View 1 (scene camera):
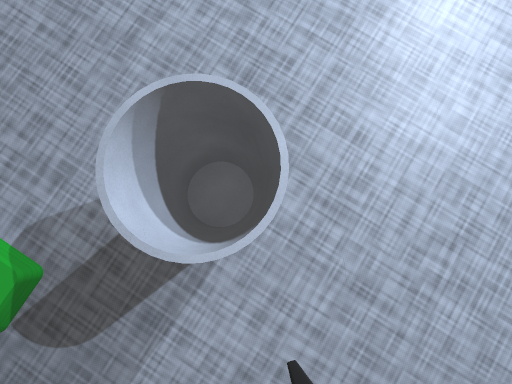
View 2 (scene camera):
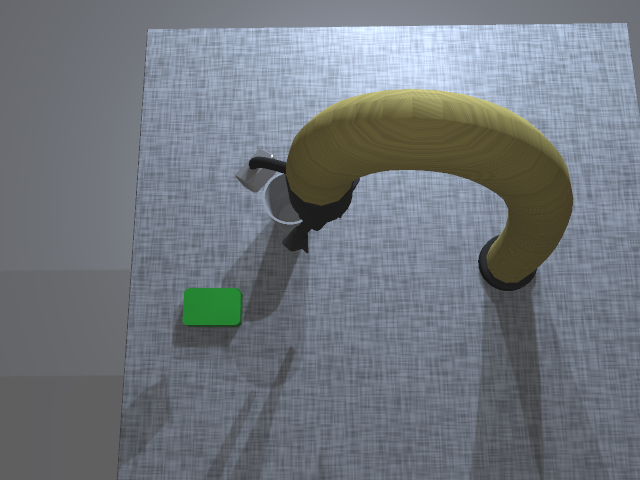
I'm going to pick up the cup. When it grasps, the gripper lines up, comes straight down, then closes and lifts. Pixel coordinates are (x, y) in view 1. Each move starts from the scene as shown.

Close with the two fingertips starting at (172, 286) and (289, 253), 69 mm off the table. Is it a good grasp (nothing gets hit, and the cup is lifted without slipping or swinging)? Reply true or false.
false

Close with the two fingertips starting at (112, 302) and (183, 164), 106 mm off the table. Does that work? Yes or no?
Yes

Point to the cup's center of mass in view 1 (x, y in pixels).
(211, 184)

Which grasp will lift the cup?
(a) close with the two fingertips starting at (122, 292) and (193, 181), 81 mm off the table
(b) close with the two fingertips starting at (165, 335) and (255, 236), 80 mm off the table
(a)
